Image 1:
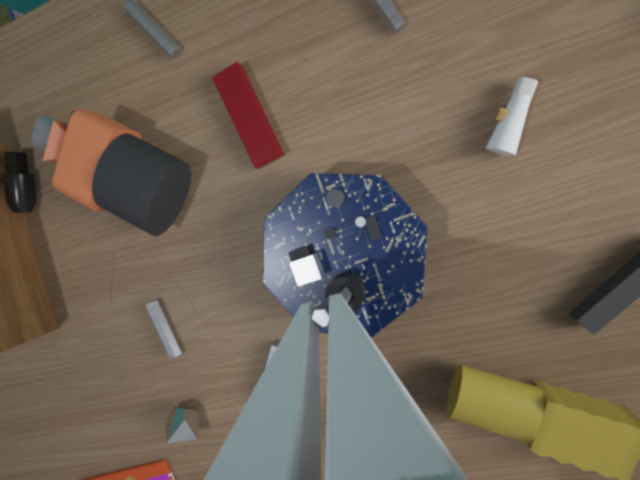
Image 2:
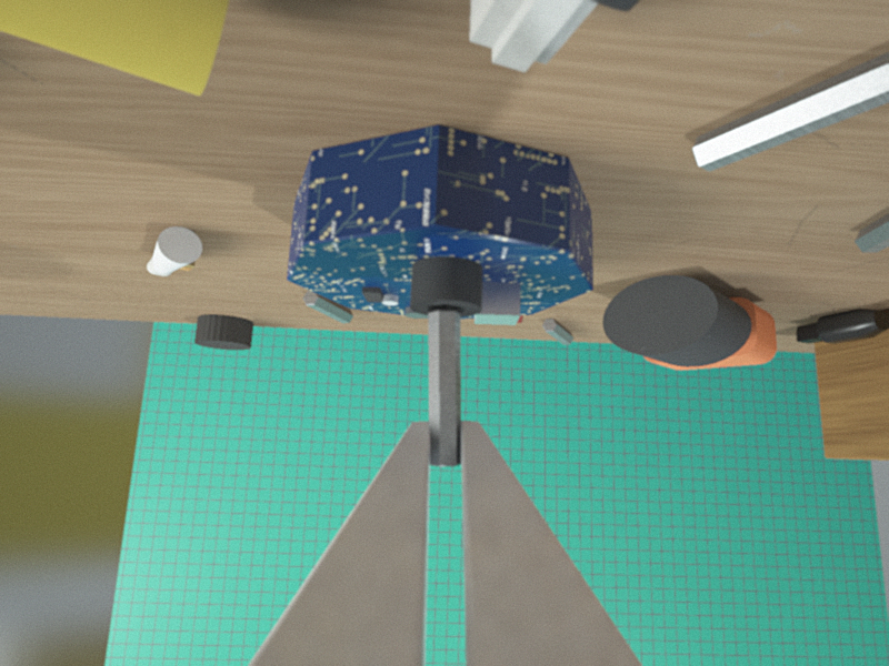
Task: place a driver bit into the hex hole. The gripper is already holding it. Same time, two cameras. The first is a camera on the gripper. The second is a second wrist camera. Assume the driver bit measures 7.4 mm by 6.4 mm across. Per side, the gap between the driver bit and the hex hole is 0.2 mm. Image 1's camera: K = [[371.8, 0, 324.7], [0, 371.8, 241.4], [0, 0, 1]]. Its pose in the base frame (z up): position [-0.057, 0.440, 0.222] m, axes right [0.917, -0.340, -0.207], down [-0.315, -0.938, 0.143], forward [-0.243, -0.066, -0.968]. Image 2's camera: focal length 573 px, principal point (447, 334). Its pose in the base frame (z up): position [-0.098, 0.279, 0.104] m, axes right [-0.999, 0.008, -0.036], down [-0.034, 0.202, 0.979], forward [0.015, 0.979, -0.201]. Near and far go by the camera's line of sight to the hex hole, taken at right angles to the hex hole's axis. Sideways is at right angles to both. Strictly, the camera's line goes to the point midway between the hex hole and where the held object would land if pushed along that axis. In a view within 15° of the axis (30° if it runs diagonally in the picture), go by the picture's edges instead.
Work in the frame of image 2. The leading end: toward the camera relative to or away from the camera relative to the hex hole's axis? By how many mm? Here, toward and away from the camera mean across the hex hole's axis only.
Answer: 0.9 mm away
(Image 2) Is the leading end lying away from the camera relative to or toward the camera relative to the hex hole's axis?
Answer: away
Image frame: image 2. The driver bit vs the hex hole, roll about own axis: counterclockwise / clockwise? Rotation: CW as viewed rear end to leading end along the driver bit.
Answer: counterclockwise
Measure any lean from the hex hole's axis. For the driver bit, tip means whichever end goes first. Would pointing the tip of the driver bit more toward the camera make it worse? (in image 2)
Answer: Yes
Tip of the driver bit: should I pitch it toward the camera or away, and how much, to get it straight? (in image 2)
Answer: Away, 4°
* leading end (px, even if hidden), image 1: (343, 294)
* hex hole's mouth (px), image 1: (343, 296)
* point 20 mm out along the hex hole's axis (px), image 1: (335, 311)
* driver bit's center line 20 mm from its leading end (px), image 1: (331, 306)
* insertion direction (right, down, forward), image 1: [0.21, -0.14, 0.97]
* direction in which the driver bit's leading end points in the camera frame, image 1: [0.27, -0.10, 0.96]
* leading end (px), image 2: (444, 311)
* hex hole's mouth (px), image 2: (445, 309)
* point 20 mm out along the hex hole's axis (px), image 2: (442, 396)
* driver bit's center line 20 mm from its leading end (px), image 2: (445, 399)
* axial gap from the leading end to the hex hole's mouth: 0.4 mm
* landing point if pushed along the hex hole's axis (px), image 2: (444, 310)
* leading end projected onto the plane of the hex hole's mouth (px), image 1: (343, 294)
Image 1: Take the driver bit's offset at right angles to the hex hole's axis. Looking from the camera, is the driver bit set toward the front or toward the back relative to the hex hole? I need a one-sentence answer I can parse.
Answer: It is set toward the front.
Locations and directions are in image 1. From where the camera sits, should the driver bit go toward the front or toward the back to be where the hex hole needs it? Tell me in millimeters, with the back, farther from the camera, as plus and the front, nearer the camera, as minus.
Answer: +0.8 mm
